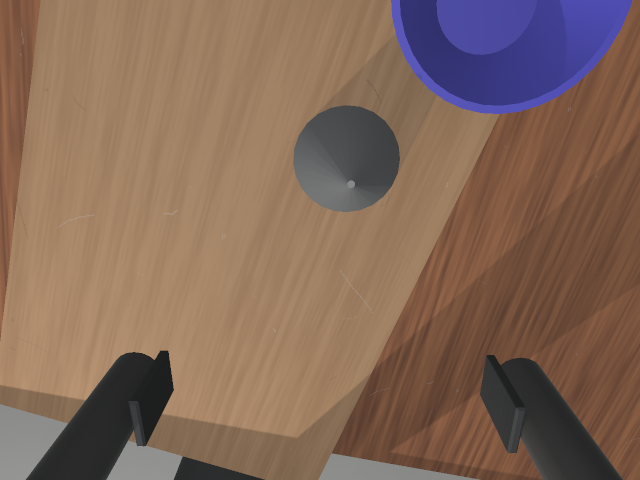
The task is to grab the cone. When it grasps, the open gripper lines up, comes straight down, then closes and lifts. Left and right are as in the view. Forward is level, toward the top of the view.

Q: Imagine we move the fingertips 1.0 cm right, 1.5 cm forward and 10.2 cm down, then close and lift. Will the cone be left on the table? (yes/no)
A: yes
